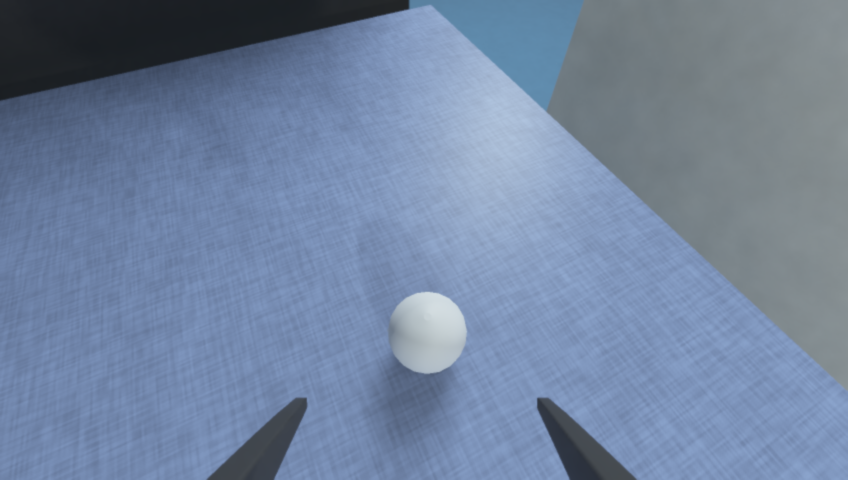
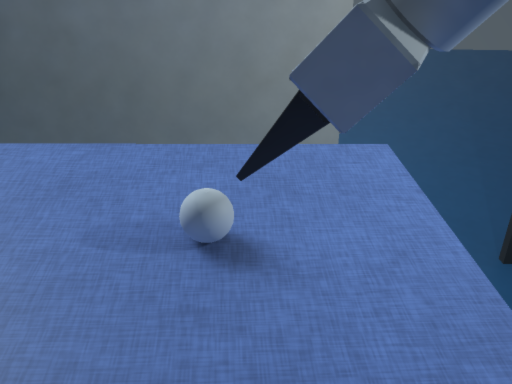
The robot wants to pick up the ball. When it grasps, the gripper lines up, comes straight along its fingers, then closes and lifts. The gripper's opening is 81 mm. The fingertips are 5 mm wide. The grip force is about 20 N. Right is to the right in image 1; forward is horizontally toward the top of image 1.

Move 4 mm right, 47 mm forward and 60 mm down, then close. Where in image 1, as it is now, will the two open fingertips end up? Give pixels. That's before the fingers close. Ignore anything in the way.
[357, 330] and [500, 330]

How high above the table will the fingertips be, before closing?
27 mm

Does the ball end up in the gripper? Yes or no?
Yes

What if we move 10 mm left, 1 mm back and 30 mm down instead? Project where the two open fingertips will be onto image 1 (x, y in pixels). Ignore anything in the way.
[303, 416] and [495, 416]

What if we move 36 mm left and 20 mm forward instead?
[222, 347] and [434, 347]

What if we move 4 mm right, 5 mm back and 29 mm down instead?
[334, 427] and [530, 427]

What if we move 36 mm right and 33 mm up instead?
[406, 381] and [698, 382]

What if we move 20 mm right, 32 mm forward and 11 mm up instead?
[369, 305] and [583, 305]

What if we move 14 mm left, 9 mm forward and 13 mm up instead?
[260, 367] and [502, 367]
